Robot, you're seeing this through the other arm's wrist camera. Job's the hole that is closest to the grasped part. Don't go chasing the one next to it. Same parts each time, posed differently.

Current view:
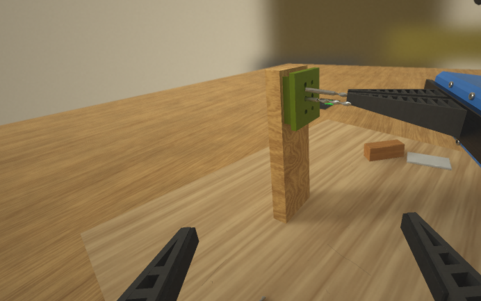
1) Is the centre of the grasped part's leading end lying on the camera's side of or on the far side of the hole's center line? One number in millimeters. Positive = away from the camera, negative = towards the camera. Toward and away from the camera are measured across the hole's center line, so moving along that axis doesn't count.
-0.9

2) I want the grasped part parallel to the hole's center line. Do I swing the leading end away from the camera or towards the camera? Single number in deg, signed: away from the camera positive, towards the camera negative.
+20

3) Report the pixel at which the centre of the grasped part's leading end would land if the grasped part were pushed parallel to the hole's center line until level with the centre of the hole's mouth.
[304, 89]

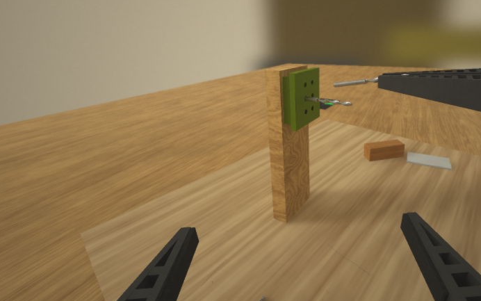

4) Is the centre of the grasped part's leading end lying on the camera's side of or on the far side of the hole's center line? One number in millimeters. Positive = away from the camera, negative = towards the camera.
-0.3

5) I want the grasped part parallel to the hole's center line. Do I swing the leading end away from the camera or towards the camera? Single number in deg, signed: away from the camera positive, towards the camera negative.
+7

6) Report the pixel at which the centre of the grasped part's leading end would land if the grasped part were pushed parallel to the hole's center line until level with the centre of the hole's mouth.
[305, 82]

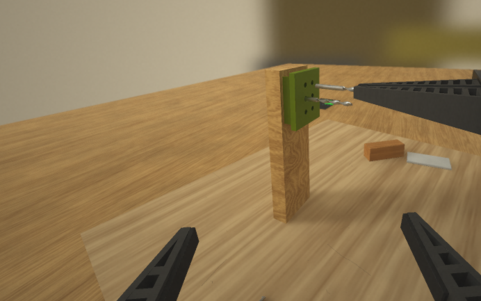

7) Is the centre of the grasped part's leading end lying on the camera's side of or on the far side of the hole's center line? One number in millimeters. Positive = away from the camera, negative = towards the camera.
0.0

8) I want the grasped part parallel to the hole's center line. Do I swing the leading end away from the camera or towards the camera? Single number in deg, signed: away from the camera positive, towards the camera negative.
0

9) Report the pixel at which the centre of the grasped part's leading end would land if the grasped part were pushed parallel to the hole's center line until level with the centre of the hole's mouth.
[305, 84]

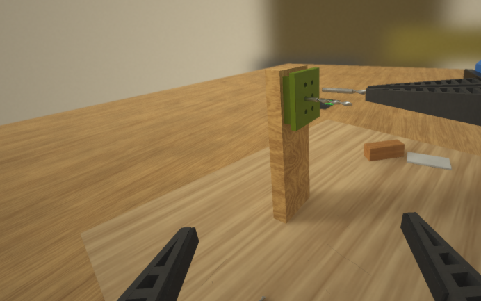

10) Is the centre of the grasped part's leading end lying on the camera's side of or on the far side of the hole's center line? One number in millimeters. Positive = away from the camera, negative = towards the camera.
-0.8

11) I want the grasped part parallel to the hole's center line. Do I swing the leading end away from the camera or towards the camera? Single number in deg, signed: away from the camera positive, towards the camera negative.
+9

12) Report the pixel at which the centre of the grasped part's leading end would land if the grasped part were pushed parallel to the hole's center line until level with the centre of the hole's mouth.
[304, 87]
